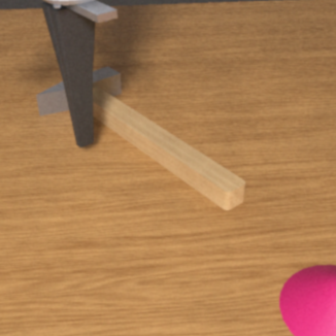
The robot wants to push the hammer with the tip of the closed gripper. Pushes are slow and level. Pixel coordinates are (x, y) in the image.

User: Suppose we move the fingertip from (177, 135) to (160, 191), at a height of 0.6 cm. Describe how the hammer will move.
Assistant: It slides, and turns clockwise by about 20° (seen from above).
